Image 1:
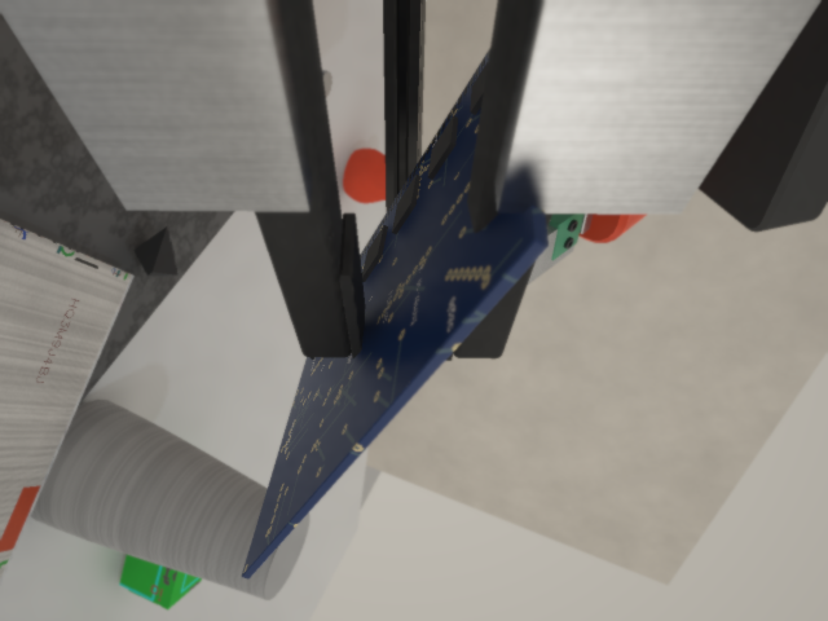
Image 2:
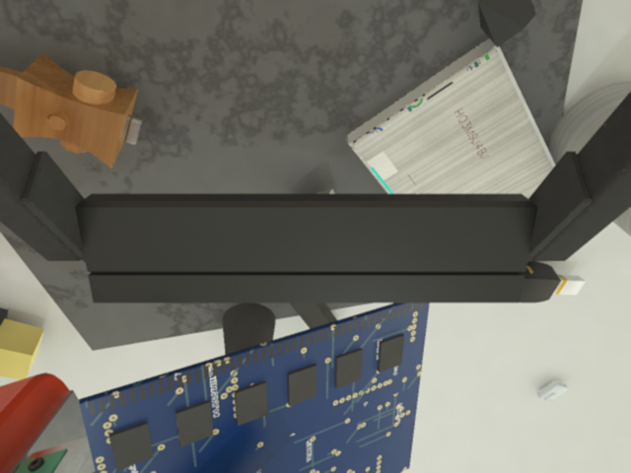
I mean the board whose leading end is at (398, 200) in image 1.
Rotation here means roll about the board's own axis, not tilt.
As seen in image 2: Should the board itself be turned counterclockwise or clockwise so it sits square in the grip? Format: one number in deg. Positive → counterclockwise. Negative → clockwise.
-28
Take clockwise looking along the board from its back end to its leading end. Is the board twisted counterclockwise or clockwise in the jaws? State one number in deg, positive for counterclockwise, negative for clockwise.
-28
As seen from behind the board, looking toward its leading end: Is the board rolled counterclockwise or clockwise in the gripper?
clockwise
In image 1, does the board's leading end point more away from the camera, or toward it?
away
